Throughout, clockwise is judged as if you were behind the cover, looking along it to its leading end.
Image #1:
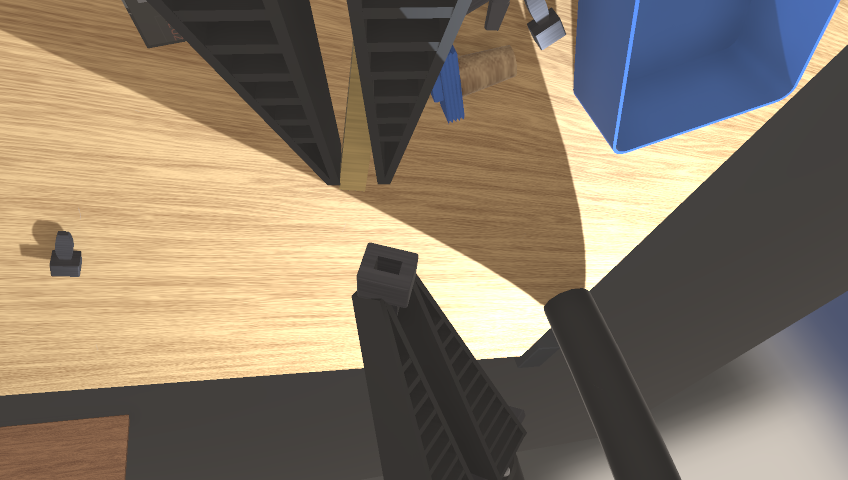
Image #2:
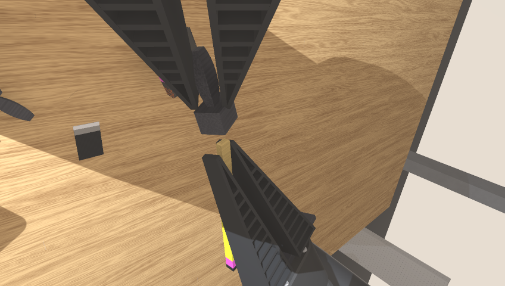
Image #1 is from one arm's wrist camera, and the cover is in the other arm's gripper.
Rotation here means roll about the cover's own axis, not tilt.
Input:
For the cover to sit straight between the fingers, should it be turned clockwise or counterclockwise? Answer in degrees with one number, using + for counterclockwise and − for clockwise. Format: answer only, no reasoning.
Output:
22.2
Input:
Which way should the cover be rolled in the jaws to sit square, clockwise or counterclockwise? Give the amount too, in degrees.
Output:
22.2° counterclockwise
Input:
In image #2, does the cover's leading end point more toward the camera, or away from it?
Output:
away
